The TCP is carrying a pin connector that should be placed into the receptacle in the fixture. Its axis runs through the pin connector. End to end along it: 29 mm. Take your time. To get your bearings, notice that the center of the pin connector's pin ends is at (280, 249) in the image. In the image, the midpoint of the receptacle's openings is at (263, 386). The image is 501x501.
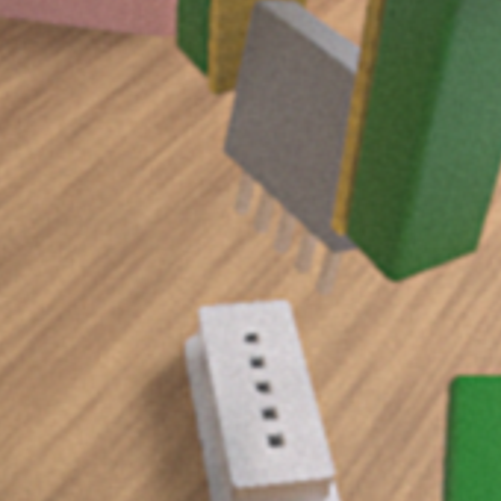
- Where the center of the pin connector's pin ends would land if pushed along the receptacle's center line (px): (263, 386)

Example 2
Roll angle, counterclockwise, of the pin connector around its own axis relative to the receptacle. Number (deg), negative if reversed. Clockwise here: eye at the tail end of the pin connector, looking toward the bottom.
20

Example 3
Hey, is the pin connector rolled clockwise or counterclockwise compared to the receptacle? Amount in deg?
20° counterclockwise
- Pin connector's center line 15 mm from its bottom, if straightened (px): (291, 161)
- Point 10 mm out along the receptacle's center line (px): (268, 342)
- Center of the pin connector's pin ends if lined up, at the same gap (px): (280, 249)
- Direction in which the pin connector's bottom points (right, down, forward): [-0.23, 0.82, 0.53]

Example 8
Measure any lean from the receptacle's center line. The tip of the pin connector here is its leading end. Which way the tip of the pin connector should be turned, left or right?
It should be turned to the right.

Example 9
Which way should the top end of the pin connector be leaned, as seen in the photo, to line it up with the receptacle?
Left

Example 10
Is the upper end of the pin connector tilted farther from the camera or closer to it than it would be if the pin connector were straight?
farther

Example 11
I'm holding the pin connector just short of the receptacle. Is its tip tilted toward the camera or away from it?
Toward the camera.
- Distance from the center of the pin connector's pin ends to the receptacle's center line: 0.0 mm
